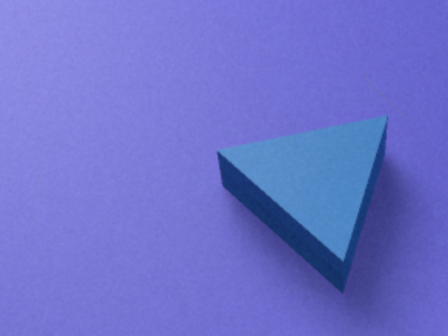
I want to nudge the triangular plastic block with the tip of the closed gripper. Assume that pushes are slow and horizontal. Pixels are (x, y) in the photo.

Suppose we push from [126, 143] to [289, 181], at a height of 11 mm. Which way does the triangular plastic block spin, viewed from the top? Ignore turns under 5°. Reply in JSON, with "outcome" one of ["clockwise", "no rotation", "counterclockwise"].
{"outcome": "no rotation"}
